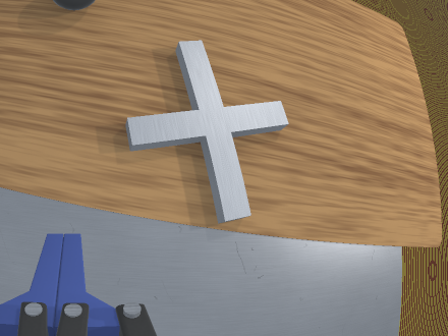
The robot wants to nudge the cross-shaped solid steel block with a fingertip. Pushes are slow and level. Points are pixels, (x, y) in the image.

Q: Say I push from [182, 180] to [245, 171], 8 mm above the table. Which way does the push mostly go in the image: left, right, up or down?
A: right

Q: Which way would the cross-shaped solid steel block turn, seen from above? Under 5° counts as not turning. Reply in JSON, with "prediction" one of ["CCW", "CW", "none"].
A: {"prediction": "CCW"}
